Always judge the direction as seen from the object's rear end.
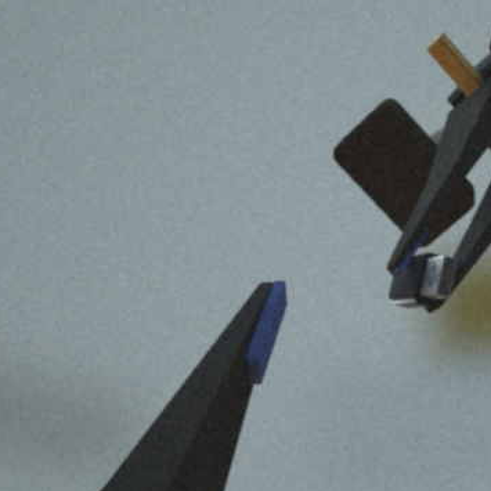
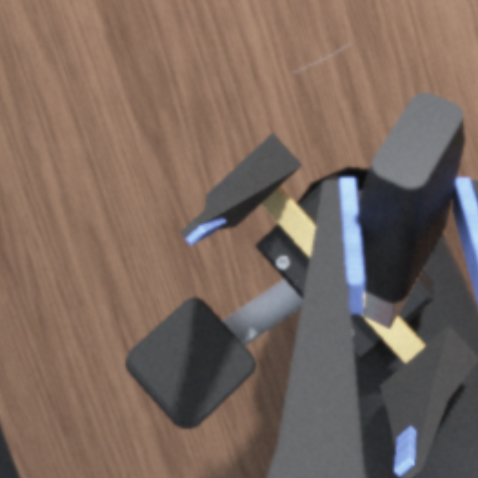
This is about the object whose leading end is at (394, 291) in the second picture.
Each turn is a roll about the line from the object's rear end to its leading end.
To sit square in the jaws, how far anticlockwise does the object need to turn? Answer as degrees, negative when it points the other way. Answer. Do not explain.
29.3
